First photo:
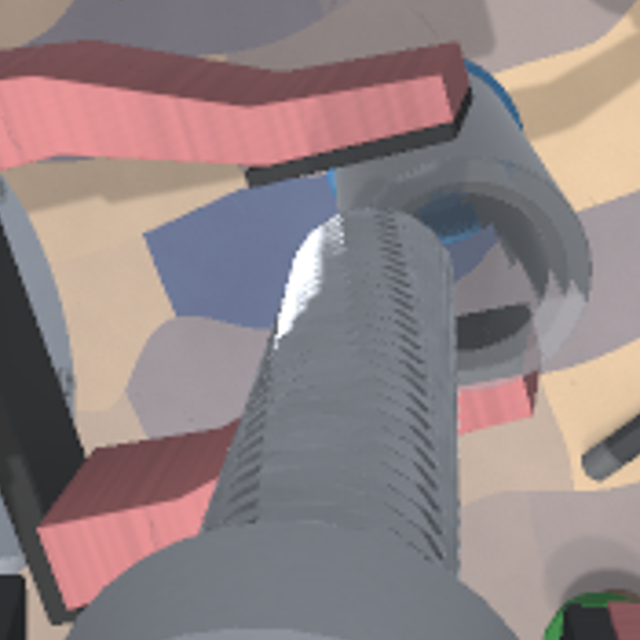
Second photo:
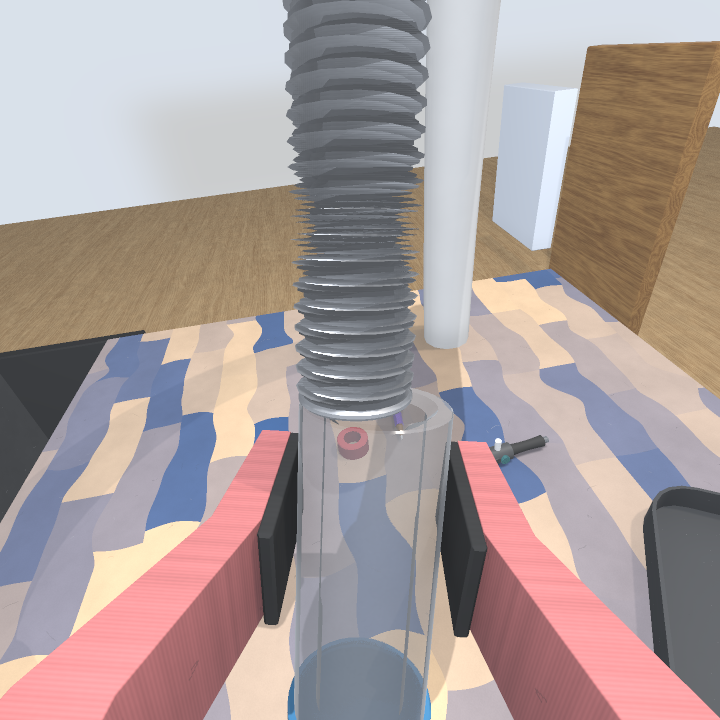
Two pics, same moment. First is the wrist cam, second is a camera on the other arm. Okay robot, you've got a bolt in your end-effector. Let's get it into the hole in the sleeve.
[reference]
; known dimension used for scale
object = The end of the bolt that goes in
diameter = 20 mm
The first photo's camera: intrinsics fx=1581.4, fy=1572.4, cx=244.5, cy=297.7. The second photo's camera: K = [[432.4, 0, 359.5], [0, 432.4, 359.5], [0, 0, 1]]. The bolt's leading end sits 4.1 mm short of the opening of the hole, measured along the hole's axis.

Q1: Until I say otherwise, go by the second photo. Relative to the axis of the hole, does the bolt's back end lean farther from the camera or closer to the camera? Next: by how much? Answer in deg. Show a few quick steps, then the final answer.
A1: If it were straight, the bolt would be seen about 72° from end-on
It's seen about 68° from end-on
Its back end leans 72 - 68 = 4° closer to the camera, so its leading end points farther from the camera
=> 4° closer
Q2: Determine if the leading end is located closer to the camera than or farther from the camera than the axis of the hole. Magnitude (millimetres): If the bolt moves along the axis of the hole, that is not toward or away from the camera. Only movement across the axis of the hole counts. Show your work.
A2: The second photo: leading end at (355, 398), hole at (376, 402)
The first photo: leading end at (373, 283), hole at (467, 277)
Let g be the gap along the axis, d the offset away from the second photo's camera, and s the offset to the right in the second photo
s ≈ -3.9 mm
In the second photo it looks 0.5 mm out along the axis: 0.95 g + 0.31 d + 0.01 s = 0.5
In the first photo it looks -10.8 mm across the axis (right is positive): 1.0 d - 0.06 s = -10.8
Solving: g = 4.2 mm, d = -11.0 mm
=> 11.0 mm closer
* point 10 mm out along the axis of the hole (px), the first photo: (476, 302)
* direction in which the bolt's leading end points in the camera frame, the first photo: [0.12, -0.29, 0.95]
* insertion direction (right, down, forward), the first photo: [0.03, -0.30, 0.95]
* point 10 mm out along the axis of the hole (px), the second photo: (378, 353)
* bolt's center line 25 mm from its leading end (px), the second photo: (355, 248)
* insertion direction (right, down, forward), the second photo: [-0.05, 0.98, 0.22]
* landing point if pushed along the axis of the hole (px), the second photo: (354, 421)
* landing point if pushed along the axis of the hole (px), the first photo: (372, 273)
